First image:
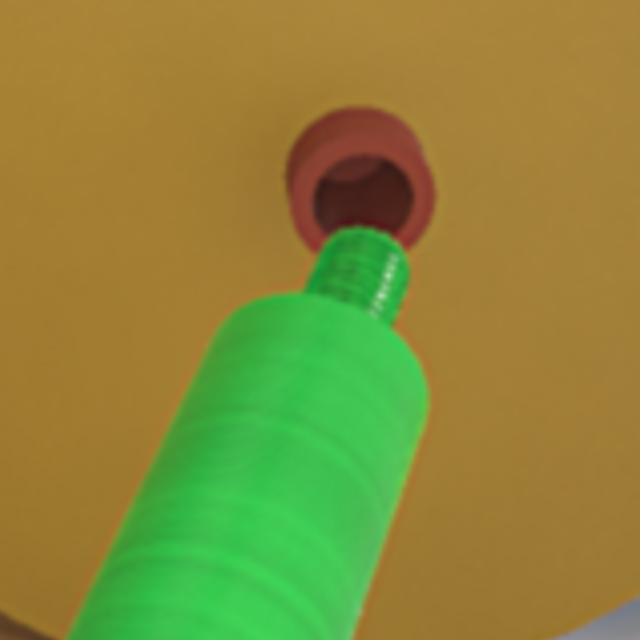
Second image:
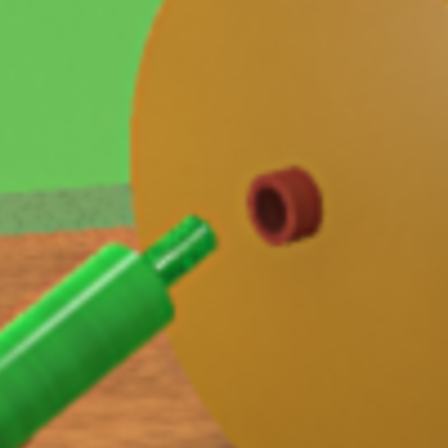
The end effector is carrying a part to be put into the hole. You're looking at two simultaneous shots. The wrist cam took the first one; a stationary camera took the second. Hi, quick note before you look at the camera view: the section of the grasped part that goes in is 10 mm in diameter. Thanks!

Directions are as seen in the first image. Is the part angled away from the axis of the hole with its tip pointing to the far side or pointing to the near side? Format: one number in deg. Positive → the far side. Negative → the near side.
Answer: -5
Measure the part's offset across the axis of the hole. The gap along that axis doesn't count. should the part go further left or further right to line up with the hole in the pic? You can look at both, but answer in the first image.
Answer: further right
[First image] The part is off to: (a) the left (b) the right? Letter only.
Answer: a
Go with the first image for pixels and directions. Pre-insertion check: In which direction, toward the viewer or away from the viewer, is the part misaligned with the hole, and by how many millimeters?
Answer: Toward the viewer, 1.1 mm
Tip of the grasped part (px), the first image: (365, 265)
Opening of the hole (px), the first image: (363, 202)
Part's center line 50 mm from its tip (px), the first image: (225, 603)
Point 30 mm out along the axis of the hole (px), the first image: (395, 320)
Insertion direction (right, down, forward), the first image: [-0.01, -0.52, 0.86]
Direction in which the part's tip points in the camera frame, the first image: [0.31, -0.64, 0.70]
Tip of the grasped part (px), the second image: (203, 232)
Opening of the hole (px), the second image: (270, 210)
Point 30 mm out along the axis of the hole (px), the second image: (164, 238)
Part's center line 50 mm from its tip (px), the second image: (40, 365)
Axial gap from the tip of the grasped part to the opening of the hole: 18.5 mm
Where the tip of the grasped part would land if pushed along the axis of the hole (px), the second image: (267, 215)
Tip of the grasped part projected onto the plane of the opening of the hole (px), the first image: (347, 197)
